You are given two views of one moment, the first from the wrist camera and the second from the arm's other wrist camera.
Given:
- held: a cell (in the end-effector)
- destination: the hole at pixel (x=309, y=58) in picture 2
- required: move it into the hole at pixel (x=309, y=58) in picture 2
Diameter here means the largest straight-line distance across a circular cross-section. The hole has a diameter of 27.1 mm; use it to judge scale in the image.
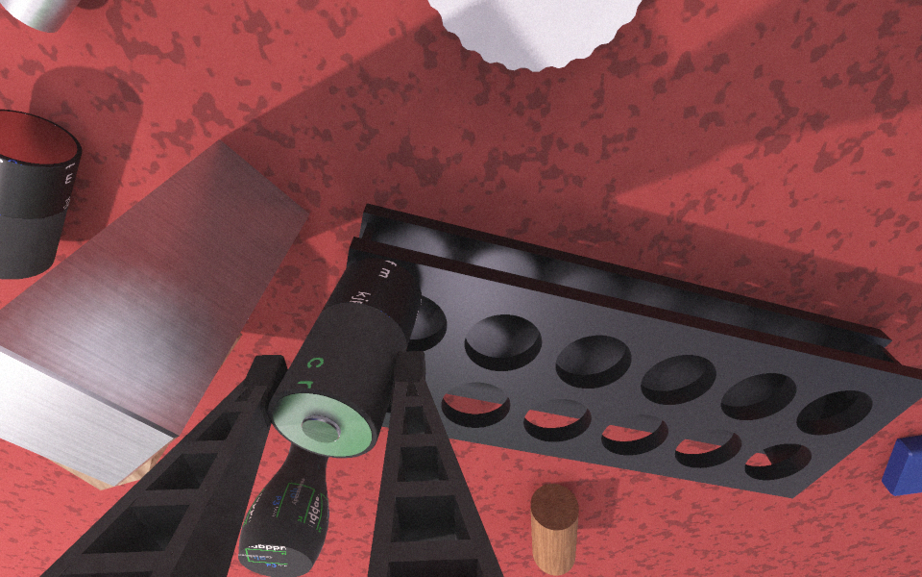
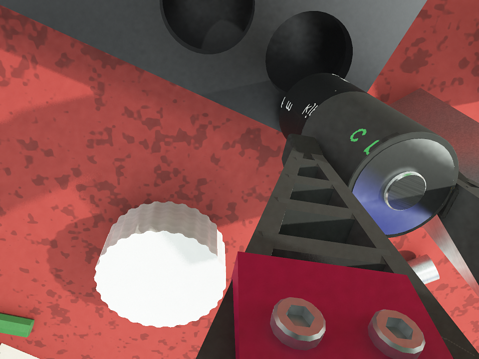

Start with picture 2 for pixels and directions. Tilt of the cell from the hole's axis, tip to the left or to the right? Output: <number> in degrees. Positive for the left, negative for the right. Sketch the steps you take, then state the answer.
Tip at (317, 112)
50 mm back along its center line: (403, 189)
If it were straight, that would be at (373, 192)
The difference has a component of 30.5 px to the right
At about 4.64 px/mm, that's 30.5 / 4.64 = 6.6 mm
Its tail end leans asin(6.6 / 50) = 8° that way, so its tip points to the left
So: +8
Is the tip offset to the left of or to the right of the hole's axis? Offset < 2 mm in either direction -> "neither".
Right
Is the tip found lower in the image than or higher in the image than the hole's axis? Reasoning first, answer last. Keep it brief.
Tip at (317, 112), hole at (309, 58)
Gap along the axis ≈ 2.6 mm
Pushed straight in, it lands at (315, 110)
Its miss has a component of 52.2 px toward the bottom of the picture
Scale that way ≈ 3.13 px/mm
Offset = 52.2 / 3.13 = 16.7 mm
So: Lower
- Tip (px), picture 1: (381, 291)
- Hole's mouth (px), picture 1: (407, 324)
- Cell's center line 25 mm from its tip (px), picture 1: (356, 348)
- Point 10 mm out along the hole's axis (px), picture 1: (403, 344)
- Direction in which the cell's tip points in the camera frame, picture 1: [0.14, -0.60, 0.79]
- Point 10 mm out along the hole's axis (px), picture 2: (316, 65)
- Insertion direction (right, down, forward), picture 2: [-0.06, -0.49, 0.87]
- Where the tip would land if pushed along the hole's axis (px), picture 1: (382, 286)
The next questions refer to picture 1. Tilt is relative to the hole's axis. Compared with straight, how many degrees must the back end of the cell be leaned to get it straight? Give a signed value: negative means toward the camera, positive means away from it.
-3°
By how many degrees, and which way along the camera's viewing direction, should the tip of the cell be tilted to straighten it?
3° away from the camera
